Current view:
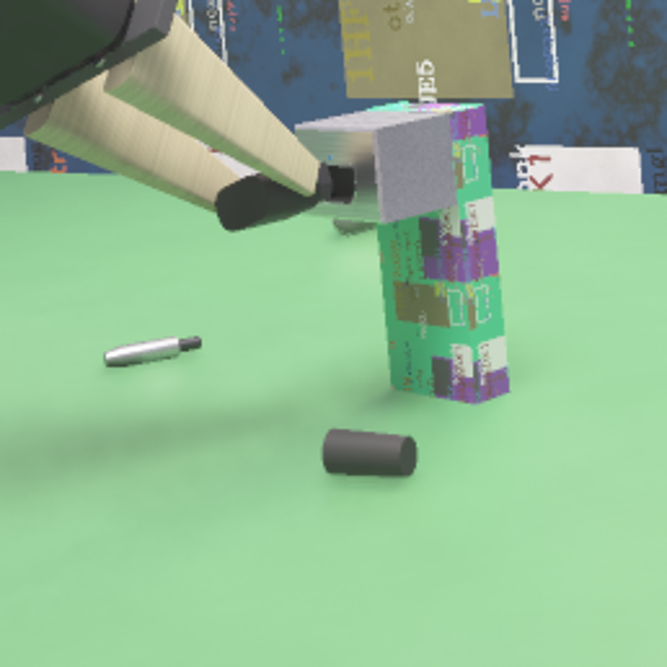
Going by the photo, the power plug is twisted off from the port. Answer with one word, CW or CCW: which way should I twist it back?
CW
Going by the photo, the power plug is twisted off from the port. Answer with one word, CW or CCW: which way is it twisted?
CCW
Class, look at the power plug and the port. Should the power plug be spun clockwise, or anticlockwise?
clockwise
